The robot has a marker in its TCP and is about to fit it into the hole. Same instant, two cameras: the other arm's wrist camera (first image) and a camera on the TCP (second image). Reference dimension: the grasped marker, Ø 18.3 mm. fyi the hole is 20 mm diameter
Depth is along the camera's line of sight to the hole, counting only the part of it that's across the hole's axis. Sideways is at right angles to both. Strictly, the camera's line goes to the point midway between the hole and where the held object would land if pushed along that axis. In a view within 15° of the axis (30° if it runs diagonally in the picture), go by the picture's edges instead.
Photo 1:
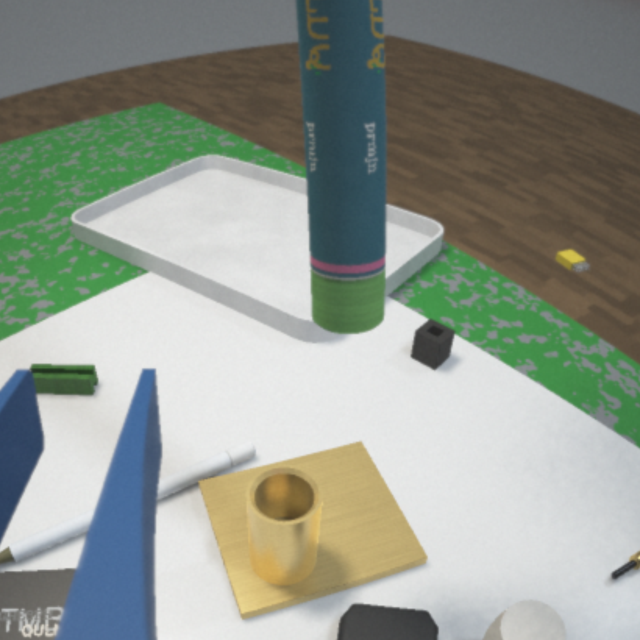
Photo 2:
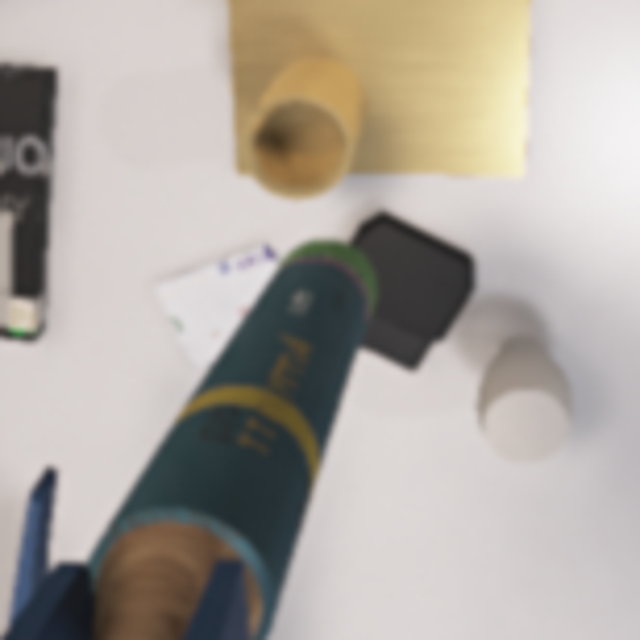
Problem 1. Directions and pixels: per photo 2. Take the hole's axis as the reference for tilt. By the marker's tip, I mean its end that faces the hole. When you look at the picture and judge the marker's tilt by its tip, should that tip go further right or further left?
The tip should go further left.
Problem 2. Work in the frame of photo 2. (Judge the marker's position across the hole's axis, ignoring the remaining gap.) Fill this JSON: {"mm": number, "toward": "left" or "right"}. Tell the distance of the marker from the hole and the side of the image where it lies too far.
{"mm": 15.2, "toward": "right"}
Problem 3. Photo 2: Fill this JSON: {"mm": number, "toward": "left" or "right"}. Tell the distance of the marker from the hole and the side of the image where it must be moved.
{"mm": 15.2, "toward": "left"}
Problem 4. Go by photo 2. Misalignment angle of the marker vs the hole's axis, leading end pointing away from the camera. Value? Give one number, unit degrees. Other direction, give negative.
9
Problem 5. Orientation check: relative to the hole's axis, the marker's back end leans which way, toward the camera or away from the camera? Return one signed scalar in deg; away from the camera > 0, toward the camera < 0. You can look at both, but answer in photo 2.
-9
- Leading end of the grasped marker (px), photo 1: (348, 319)
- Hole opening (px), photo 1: (284, 493)
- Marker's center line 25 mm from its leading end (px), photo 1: (347, 224)
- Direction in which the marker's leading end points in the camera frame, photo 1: [0.08, 0.83, 0.55]
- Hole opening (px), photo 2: (296, 148)
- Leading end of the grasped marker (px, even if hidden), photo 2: (325, 286)
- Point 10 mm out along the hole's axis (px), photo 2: (290, 161)
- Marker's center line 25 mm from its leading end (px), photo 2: (307, 324)
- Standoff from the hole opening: 69.7 mm
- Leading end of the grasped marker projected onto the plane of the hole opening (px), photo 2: (361, 168)
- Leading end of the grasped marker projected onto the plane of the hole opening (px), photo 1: (330, 493)
